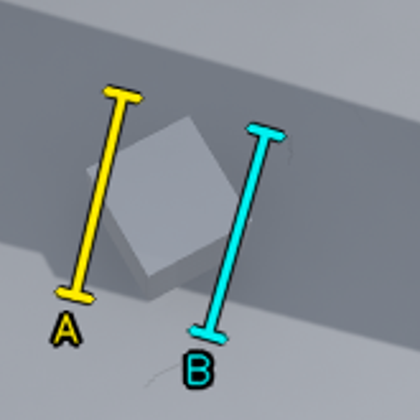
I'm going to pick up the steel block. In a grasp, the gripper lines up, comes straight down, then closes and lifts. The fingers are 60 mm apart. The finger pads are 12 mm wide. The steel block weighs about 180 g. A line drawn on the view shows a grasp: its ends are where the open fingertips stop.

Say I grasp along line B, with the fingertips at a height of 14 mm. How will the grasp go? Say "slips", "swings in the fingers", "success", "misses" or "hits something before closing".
slips
